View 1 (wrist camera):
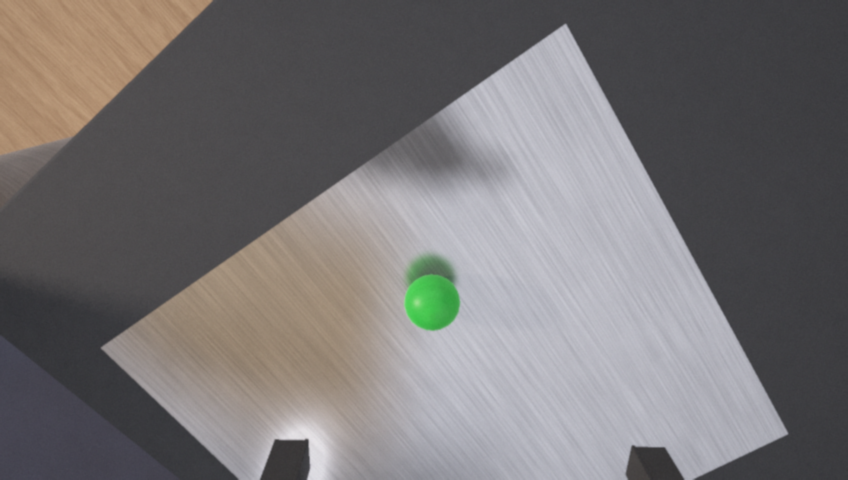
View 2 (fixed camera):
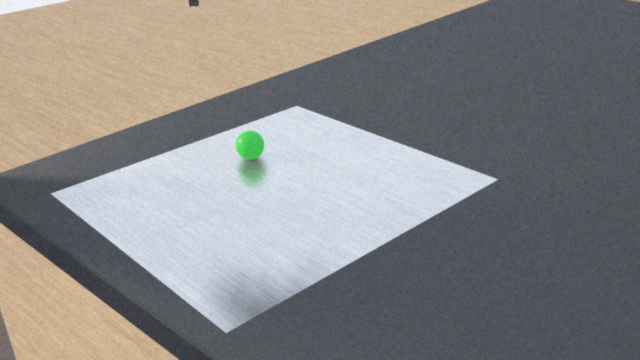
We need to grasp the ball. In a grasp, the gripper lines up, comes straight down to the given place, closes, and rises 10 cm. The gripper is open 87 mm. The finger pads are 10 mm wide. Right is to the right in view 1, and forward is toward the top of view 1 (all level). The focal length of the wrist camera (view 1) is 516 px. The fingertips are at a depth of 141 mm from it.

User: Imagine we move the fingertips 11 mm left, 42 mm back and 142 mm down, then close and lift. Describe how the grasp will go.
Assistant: A finger catches its edge, and pushes it aside.

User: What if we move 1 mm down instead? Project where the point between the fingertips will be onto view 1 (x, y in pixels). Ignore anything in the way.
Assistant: (469, 453)

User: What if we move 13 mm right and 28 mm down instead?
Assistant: (503, 392)

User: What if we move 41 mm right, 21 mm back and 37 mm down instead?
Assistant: (574, 425)

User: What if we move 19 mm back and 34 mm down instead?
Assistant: (460, 426)
